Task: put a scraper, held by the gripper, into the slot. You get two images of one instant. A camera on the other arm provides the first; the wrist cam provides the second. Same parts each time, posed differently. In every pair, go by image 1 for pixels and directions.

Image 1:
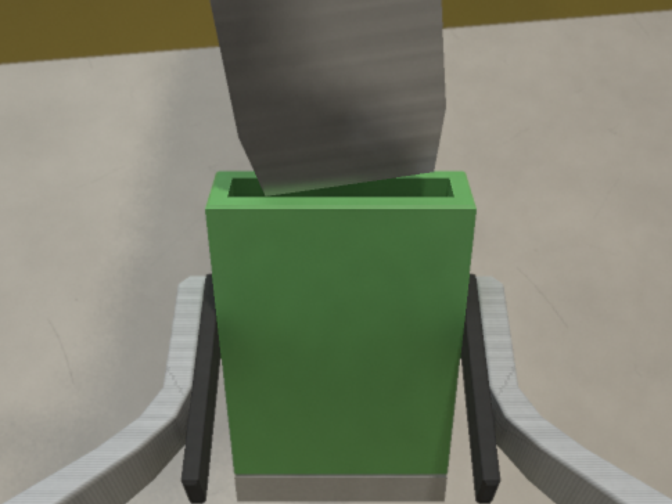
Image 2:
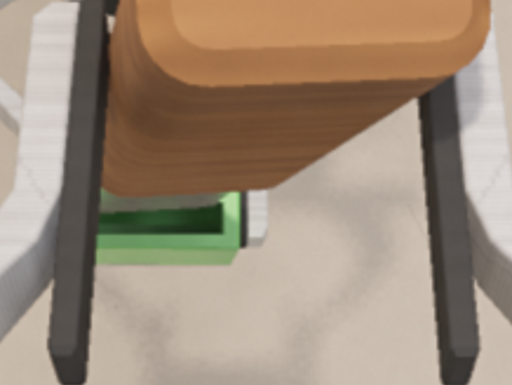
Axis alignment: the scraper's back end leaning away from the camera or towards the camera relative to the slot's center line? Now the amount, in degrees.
0 degrees

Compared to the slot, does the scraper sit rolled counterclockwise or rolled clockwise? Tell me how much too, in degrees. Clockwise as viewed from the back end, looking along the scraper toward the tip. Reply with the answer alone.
counterclockwise, 4 degrees

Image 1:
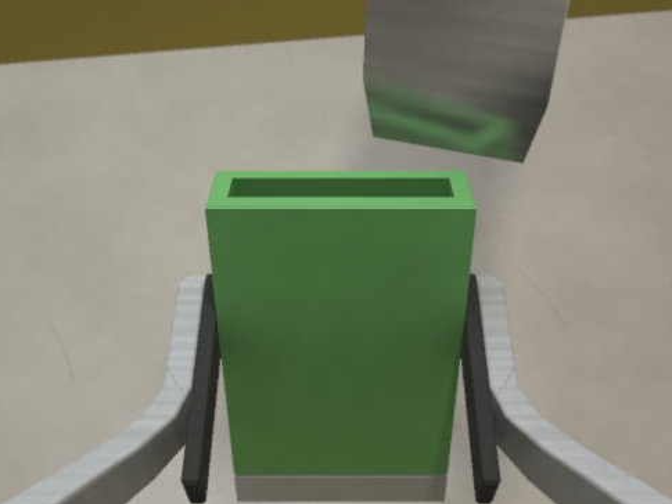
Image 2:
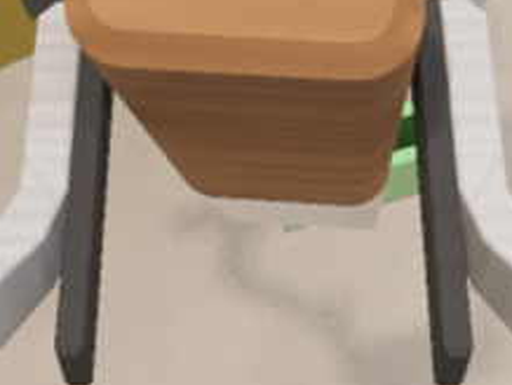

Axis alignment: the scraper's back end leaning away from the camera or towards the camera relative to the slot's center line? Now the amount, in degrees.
0 degrees

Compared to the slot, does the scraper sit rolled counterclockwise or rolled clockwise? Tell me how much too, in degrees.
clockwise, 20 degrees

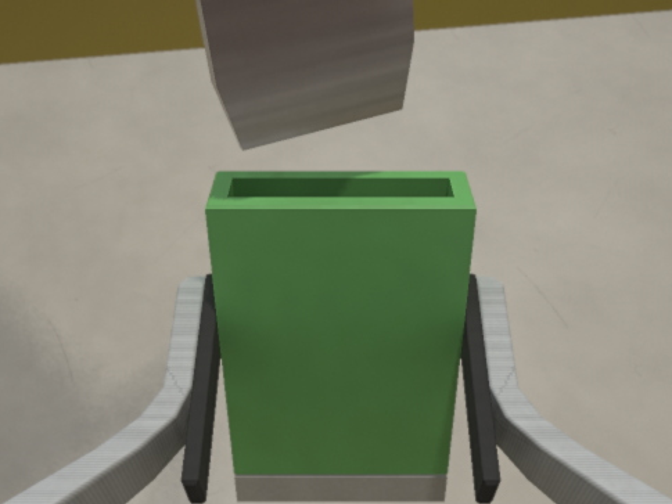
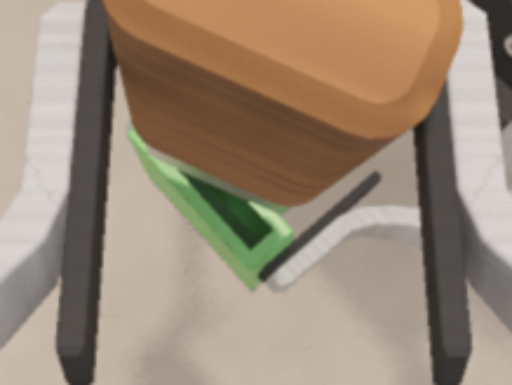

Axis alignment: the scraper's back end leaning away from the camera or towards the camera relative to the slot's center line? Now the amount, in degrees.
0 degrees

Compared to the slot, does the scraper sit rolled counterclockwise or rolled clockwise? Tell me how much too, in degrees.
counterclockwise, 24 degrees

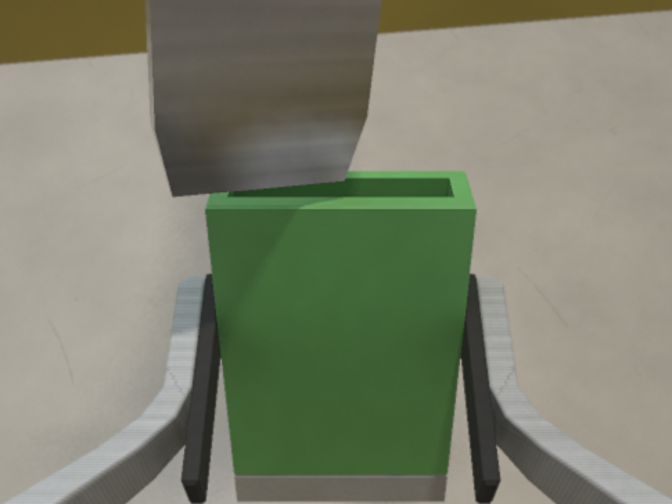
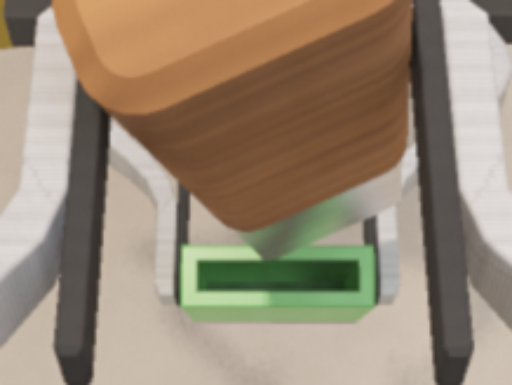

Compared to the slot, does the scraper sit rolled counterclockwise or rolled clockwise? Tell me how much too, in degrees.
counterclockwise, 23 degrees

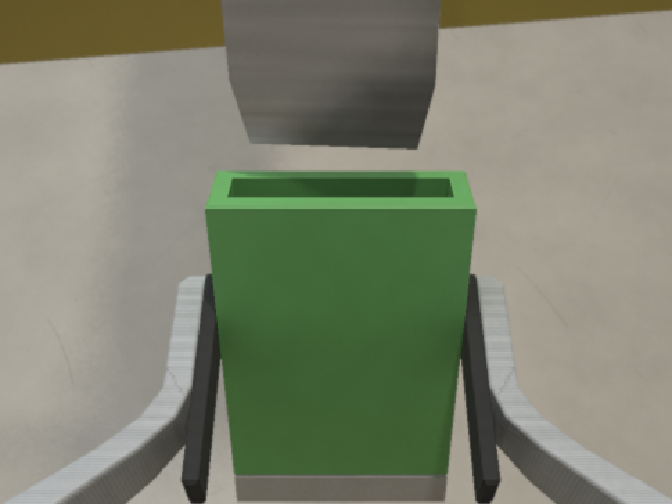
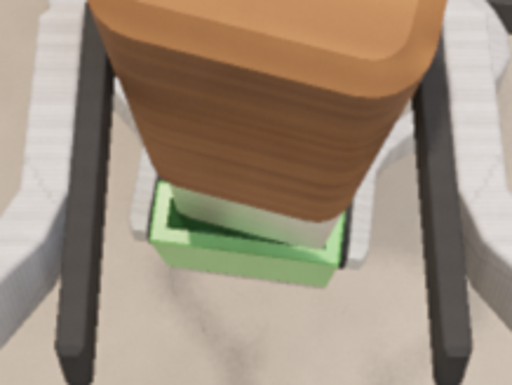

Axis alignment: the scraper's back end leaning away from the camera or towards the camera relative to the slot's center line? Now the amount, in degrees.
0 degrees

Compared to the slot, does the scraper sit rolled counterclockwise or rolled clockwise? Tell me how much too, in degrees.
clockwise, 7 degrees

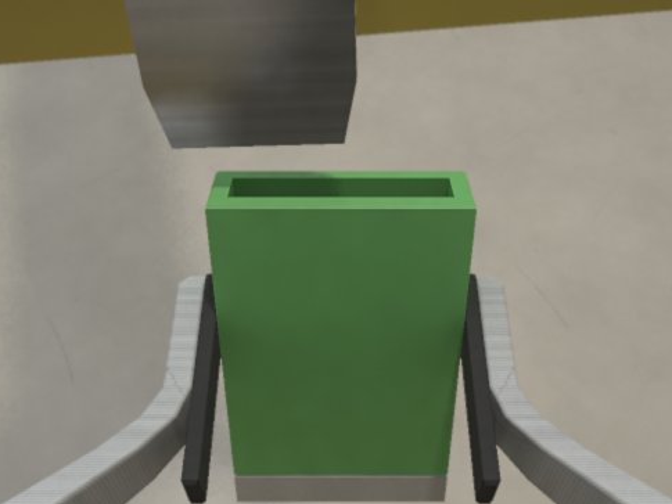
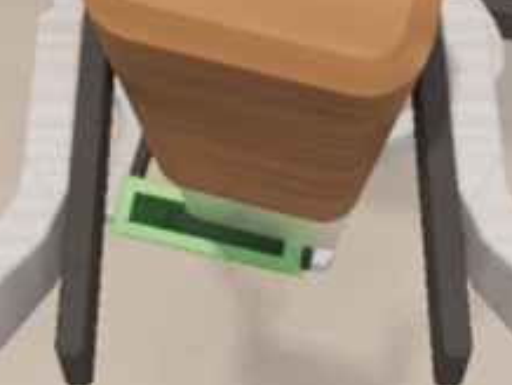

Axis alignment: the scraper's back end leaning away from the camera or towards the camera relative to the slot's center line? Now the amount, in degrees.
towards, 5 degrees

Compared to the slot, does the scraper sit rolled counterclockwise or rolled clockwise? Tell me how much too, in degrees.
clockwise, 1 degree
